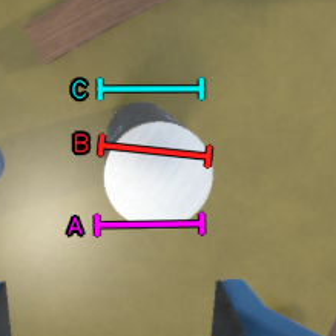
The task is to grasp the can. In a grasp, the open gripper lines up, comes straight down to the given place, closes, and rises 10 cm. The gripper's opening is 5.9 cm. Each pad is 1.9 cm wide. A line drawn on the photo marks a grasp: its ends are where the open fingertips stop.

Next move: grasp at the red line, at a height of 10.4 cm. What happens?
It's held firmly, and lifts cleanly.
